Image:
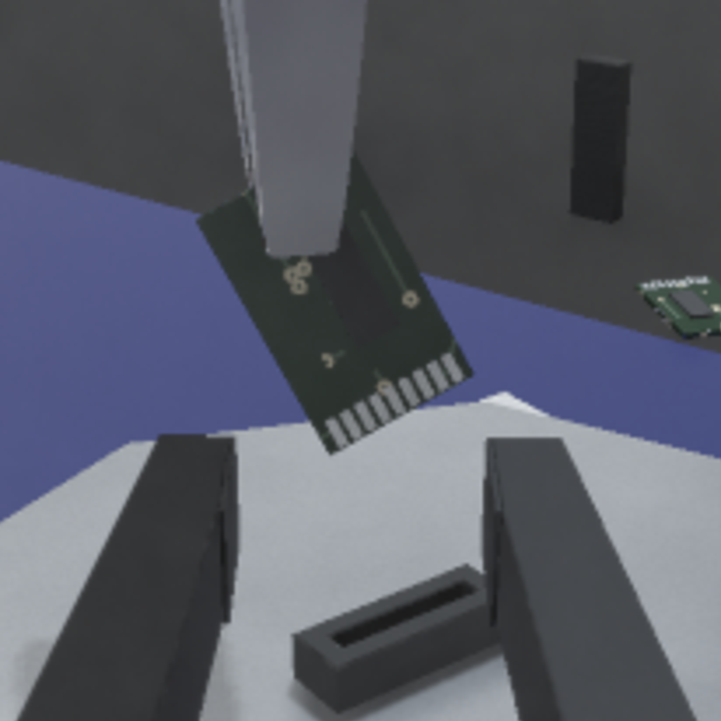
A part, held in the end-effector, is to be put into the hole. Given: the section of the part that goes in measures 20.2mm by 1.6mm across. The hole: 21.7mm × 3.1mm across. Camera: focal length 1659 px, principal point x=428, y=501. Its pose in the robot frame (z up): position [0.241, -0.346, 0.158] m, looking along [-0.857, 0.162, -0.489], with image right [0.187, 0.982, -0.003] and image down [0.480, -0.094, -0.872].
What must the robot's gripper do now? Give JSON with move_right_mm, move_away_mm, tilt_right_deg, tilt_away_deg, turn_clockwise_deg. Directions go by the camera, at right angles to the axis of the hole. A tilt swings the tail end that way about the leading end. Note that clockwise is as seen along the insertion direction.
{"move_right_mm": 0.1, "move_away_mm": 0.6, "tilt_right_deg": 28, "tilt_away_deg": -14, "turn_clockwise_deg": -25}
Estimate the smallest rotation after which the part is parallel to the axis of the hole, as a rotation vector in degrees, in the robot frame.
[-26, 17, 0]
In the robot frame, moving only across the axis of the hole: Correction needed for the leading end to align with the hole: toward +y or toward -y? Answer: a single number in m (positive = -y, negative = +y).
-0.0002
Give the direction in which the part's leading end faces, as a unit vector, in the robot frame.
[0.29, 0.42, -0.86]
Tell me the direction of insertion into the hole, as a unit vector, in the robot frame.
[0.00, 0.00, -1.00]
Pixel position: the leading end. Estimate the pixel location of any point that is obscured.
x=401, y=415
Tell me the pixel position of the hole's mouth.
x=405, y=612
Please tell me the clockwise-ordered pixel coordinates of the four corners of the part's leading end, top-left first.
x=328, y=454, x=473, y=373, x=475, y=375, x=329, y=457
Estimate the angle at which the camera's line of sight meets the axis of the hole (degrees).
57°
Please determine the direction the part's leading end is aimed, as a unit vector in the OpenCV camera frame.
[0.47, 0.85, 0.24]
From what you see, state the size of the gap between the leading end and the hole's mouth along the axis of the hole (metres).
0.0289 m
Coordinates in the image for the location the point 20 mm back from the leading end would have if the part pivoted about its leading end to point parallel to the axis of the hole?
x=400, y=259
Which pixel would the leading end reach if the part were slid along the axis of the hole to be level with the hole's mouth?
x=404, y=614
